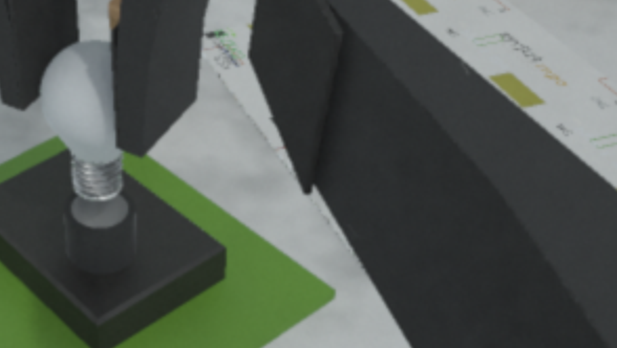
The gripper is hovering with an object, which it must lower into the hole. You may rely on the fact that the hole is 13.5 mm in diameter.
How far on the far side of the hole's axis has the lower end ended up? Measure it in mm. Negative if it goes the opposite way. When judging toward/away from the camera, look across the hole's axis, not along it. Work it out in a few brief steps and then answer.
Lower end at [97, 184], hole at [99, 208]
Gap along the axis ≈ 5.8 mm
Pushed straight in, it lands at [98, 203]
Its miss has a component of 4.6 px further from the camera
Scale that way ≈ 2.81 px/mm
Offset = 4.6 / 2.81 = 1.6 mm
=> +1.6
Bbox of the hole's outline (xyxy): [71, 189, 127, 227]
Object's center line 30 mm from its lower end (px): [95, 83]
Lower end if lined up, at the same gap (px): [98, 189]
